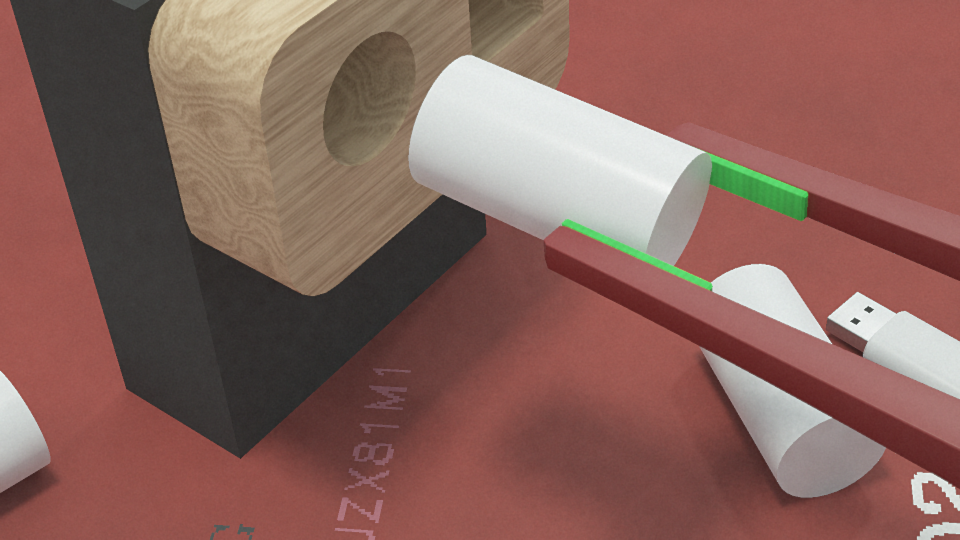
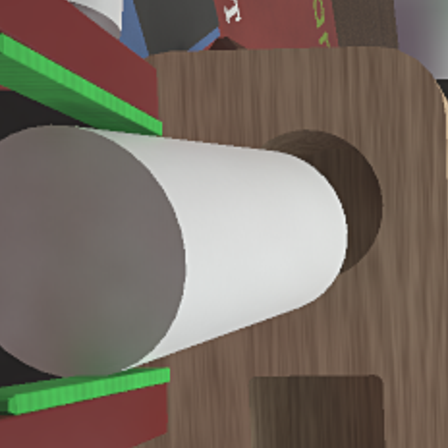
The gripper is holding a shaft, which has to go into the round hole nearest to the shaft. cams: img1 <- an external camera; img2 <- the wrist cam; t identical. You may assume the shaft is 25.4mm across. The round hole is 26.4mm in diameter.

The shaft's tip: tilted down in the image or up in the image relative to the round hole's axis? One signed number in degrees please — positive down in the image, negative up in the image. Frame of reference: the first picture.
0
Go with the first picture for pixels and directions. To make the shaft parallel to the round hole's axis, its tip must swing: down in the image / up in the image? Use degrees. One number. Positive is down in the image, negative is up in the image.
0
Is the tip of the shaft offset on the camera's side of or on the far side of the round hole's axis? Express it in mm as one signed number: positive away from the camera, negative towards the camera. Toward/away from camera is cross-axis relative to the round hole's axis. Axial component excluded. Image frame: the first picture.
5.3
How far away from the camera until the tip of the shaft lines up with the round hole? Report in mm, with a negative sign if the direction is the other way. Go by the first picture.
-5.3
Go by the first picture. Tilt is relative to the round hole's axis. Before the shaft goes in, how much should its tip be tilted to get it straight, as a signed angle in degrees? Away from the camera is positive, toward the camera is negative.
+7°
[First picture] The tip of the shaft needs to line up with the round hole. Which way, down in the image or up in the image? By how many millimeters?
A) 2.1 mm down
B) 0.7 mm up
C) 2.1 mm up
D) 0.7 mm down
A
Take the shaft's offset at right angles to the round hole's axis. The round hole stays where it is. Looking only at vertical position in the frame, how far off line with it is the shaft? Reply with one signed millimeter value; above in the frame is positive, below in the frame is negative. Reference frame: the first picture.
+2.1 mm
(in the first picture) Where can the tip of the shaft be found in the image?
(447, 120)
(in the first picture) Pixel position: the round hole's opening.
(370, 99)
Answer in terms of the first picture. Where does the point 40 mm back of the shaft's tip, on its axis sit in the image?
(638, 203)
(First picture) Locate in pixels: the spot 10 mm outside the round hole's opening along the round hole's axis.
(412, 117)
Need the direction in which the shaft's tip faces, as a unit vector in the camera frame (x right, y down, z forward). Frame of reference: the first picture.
[-0.84, -0.40, 0.36]
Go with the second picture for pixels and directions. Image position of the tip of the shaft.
(270, 232)
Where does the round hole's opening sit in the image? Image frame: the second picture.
(308, 205)
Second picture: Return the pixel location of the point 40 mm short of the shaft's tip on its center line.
(114, 250)
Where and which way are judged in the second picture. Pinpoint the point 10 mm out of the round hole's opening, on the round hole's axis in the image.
(290, 201)
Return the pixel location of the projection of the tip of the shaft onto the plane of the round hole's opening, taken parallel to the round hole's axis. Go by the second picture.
(297, 235)
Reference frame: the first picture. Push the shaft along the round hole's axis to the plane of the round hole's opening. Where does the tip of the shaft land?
(389, 95)
